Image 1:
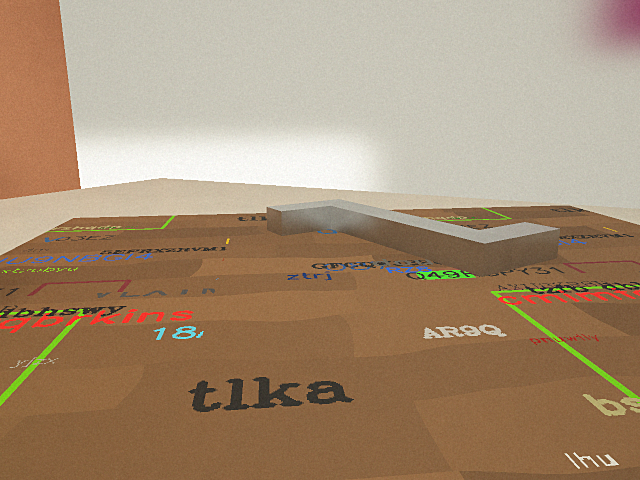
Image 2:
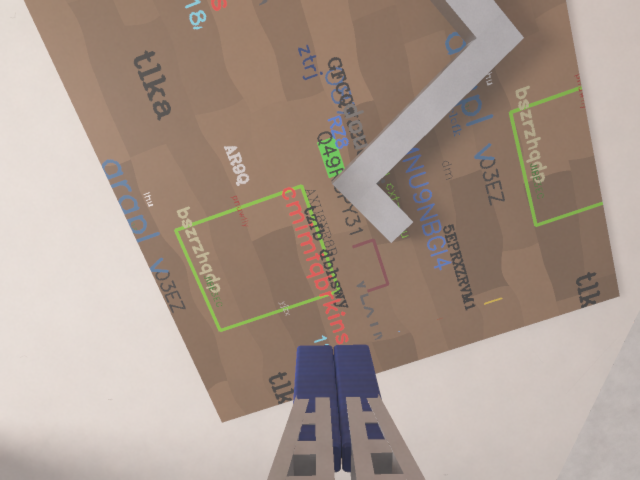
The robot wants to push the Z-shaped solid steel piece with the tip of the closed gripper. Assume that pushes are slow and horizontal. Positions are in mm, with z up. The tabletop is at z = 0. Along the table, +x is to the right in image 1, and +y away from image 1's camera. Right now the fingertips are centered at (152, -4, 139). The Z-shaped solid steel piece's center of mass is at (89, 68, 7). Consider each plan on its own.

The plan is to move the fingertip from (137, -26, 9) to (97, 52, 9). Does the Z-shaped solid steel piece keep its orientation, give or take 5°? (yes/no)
yes

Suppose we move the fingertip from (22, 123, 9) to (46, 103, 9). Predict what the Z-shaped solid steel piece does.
It slides along with almost no turn.

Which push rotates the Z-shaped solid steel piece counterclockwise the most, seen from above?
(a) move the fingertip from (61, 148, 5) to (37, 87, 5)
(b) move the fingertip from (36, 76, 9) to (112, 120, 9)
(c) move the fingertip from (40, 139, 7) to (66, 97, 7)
(a)

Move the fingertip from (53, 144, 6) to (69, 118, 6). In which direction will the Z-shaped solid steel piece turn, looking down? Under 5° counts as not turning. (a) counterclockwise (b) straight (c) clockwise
b

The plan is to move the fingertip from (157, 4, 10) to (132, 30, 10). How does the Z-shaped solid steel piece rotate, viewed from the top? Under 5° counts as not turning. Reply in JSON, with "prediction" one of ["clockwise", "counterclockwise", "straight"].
{"prediction": "straight"}

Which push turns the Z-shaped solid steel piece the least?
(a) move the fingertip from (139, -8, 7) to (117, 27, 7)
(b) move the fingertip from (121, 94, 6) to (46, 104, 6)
(a)
